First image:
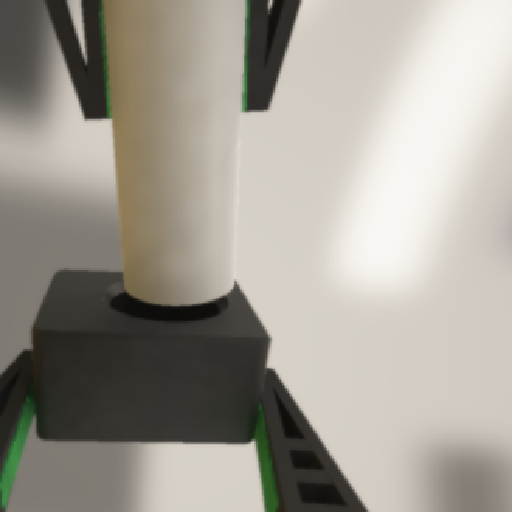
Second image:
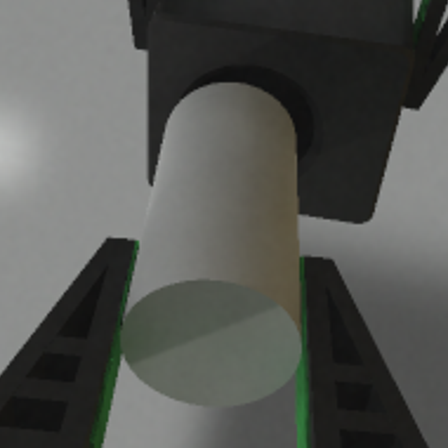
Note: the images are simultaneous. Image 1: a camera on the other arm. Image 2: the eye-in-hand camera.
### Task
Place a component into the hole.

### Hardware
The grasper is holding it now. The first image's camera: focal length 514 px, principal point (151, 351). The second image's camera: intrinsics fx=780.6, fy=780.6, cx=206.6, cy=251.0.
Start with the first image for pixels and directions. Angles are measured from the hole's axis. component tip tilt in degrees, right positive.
5
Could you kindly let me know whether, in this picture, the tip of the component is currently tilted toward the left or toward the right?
The tip is tilted toward the right.
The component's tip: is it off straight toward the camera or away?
Away, by 5°.
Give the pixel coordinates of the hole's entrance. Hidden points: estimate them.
(165, 297)
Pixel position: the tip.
(178, 281)
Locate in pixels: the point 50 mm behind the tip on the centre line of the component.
(174, 32)
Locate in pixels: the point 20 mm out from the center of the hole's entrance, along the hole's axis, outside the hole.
(171, 212)
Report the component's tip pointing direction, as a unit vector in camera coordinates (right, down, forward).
[0.04, 0.86, 0.51]
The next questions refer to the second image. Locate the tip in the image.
(230, 141)
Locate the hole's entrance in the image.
(248, 131)
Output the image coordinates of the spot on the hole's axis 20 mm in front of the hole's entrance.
(232, 194)
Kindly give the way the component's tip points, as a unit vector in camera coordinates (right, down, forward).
[0.07, -0.63, 0.77]
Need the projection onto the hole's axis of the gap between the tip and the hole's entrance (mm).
4 mm
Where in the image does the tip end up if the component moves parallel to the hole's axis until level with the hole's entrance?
(233, 130)
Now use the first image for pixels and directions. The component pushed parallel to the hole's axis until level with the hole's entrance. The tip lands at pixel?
(177, 297)
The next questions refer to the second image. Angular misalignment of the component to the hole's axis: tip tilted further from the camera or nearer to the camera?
Further
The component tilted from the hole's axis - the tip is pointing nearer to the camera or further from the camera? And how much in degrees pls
Further, 5°
